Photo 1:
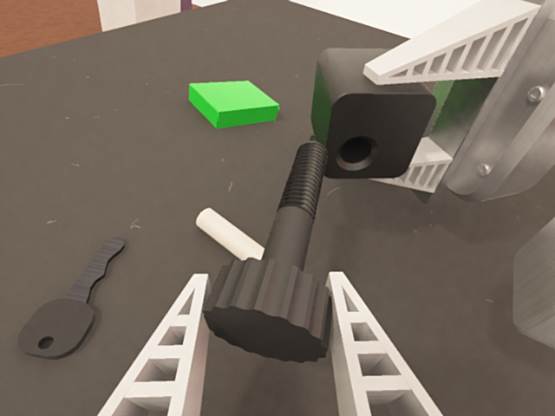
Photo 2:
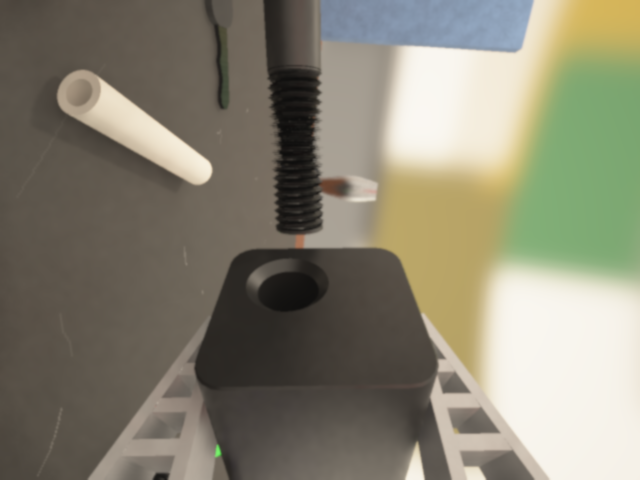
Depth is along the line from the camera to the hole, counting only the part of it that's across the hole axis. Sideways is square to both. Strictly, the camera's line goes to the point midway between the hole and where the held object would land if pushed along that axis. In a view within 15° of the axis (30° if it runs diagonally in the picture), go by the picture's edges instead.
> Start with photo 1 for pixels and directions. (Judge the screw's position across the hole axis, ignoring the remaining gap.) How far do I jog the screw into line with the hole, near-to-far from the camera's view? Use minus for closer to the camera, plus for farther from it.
+8.3 mm
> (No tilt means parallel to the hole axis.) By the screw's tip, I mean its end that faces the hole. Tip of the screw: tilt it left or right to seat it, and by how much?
Left by 14.6°
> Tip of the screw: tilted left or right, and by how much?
Right by 14.6°
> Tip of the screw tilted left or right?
Right
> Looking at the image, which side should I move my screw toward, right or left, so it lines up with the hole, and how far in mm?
Right, 16.1 mm
